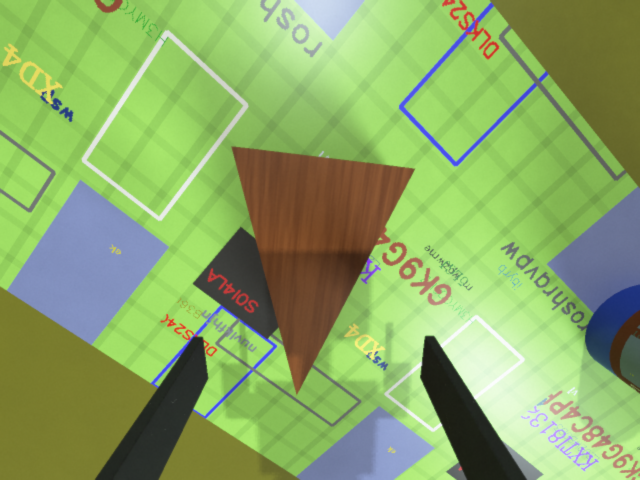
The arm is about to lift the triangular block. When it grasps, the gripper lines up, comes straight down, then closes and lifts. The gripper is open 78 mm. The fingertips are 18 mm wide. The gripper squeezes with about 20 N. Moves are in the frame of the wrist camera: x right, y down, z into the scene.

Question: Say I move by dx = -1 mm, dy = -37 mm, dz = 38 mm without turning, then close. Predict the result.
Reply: It's held firmly, and lifts cleanly.

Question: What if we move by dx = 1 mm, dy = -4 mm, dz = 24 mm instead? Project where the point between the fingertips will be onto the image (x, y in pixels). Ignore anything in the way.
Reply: (316, 326)

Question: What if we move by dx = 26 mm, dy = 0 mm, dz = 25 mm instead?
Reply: (373, 334)

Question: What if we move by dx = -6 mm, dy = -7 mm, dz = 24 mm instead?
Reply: (301, 319)
